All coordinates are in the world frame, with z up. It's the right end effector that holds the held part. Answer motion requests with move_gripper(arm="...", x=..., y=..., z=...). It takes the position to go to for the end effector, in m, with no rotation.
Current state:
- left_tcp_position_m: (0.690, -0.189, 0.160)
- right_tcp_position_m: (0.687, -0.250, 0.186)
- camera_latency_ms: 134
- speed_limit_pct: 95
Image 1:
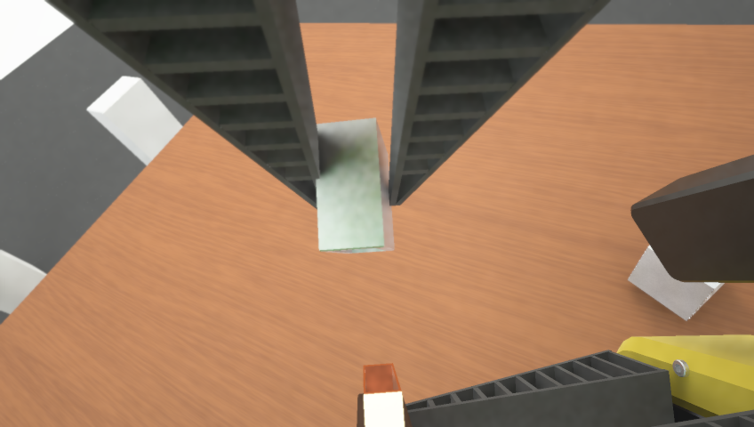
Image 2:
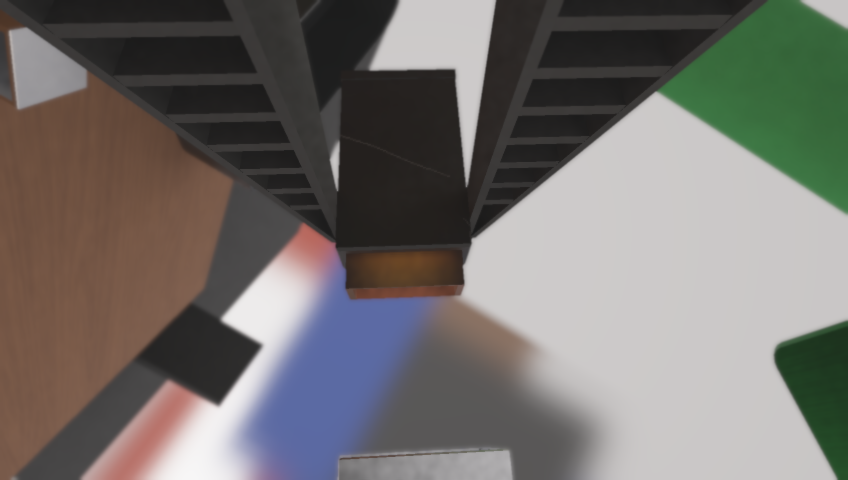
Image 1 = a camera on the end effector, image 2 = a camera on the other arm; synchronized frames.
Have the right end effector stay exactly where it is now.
move_gripper(arm="right", x=0.687, y=-0.250, z=0.186)
